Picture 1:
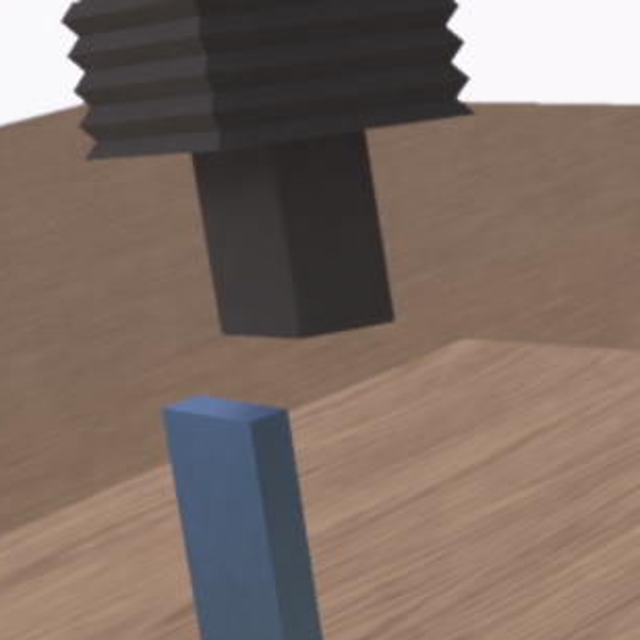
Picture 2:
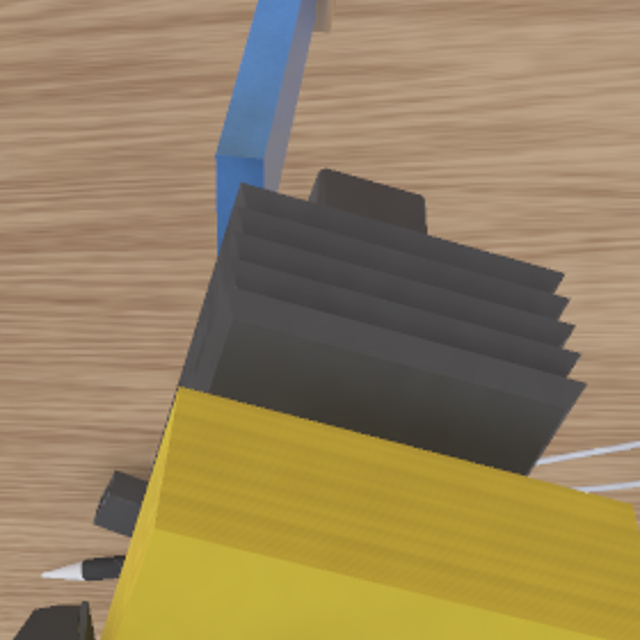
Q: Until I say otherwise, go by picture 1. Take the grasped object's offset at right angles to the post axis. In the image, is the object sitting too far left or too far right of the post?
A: Right

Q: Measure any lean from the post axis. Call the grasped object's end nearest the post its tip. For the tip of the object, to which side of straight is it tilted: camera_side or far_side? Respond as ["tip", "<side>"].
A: ["tip", "camera_side"]

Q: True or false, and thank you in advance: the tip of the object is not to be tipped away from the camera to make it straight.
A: False

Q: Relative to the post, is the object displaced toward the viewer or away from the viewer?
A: Away from the viewer

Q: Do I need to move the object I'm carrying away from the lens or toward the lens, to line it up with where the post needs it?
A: I need to move it toward the lens.
